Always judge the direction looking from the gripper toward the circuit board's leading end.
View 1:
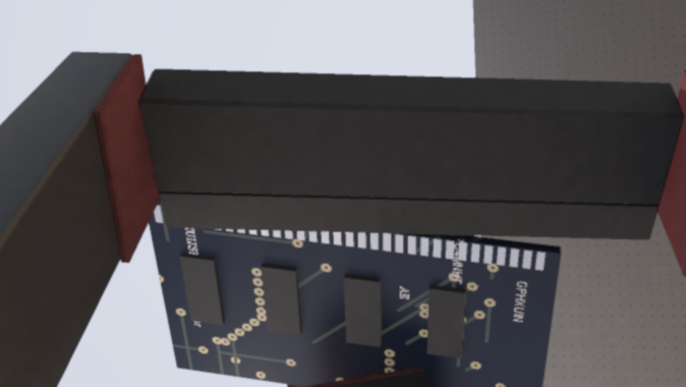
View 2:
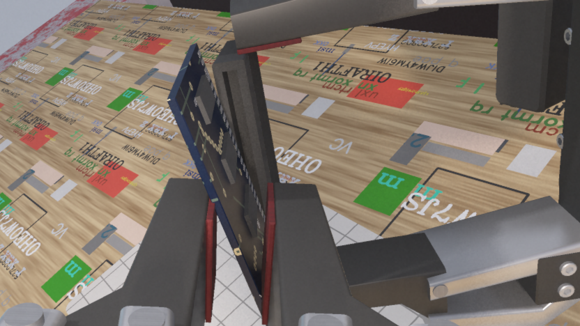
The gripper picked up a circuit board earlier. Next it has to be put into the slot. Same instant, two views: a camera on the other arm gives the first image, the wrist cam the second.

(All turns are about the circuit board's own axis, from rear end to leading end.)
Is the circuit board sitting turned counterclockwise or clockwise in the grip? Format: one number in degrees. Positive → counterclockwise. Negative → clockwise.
22
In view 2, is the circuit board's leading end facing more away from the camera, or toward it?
Away
